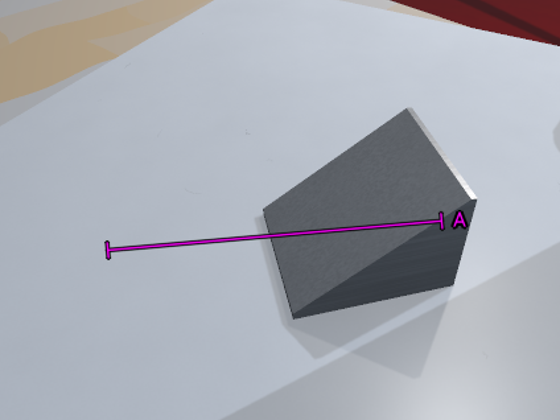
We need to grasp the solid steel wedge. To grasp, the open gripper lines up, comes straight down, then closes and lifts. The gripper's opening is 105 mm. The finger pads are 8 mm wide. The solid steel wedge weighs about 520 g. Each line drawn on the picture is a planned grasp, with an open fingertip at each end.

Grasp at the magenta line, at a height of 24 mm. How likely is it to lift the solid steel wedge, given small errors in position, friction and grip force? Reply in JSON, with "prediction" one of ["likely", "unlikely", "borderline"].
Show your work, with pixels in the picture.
Open fingertips: [107, 250] and [441, 220]
Way in: a finger hits the solid steel wedge at [454, 176].
Answer: {"prediction": "unlikely"}
